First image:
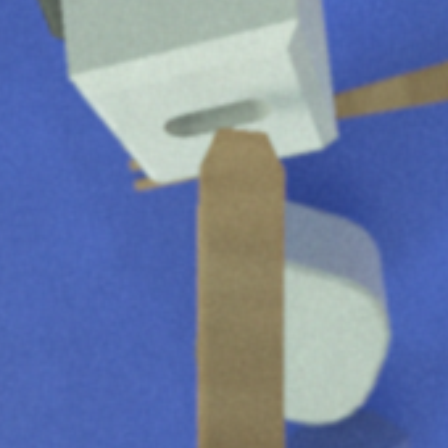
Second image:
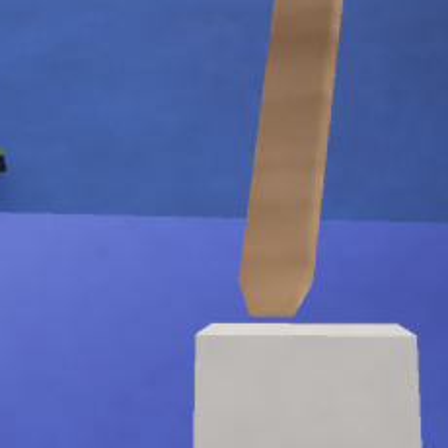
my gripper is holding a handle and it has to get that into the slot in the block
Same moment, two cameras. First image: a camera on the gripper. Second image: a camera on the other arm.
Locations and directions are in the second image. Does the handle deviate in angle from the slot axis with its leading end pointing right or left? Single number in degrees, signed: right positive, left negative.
-7
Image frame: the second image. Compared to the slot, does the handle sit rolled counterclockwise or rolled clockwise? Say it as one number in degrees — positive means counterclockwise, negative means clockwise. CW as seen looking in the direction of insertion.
-26
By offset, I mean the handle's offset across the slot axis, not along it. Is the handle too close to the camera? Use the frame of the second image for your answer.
Yes.
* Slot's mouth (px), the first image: [217, 119]
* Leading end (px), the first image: [242, 133]
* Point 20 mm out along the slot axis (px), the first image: [236, 297]
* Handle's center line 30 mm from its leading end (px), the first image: [241, 413]
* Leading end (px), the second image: [271, 314]
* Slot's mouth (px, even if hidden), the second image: [296, 346]
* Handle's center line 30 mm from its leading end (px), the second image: [298, 84]
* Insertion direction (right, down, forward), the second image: [0.00, 0.95, -0.30]
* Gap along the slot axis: 0.33 cm
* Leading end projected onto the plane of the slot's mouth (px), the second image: [271, 341]
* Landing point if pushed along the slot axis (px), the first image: [238, 103]
